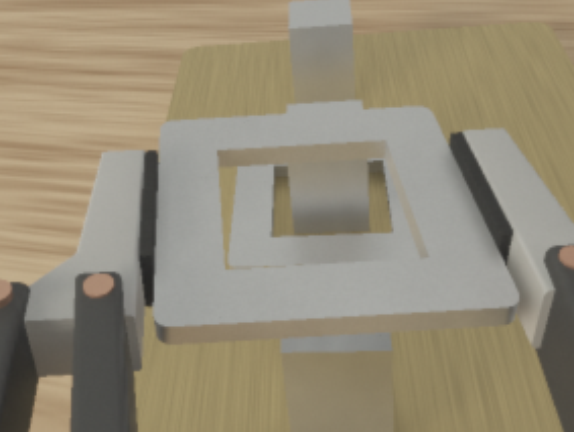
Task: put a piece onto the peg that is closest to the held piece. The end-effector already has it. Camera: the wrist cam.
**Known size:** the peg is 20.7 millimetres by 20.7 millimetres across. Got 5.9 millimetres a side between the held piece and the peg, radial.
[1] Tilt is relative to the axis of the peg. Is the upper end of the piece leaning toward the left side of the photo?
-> No
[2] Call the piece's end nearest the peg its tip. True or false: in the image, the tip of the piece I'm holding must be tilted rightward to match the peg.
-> True
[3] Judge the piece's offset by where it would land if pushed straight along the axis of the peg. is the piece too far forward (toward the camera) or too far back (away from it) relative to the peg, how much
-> too far forward, 2.7 mm
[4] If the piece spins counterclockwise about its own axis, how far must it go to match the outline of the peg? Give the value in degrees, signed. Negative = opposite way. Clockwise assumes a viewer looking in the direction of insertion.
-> -7
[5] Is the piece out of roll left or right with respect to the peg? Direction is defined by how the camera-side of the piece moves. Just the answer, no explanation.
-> Right
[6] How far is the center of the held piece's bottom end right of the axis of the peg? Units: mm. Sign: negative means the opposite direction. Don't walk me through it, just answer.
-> -2.7
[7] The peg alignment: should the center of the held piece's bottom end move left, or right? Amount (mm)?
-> Right, 2.7 mm
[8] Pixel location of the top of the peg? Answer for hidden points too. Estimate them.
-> (333, 310)
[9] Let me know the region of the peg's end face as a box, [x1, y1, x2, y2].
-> [280, 272, 392, 352]
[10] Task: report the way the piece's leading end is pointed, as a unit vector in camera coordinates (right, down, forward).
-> [0.05, 0.83, 0.55]
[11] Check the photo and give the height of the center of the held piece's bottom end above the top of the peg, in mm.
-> 26.4 mm
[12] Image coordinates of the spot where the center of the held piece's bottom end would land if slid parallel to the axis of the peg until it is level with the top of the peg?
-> (321, 321)
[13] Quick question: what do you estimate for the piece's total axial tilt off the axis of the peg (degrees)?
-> 5°
